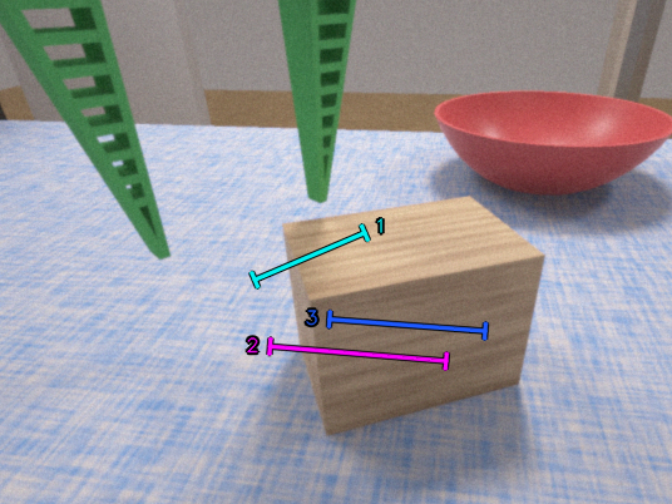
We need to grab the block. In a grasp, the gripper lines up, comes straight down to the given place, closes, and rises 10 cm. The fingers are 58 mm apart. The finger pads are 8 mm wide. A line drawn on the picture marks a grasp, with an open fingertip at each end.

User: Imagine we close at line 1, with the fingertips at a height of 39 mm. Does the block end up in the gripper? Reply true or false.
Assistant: false
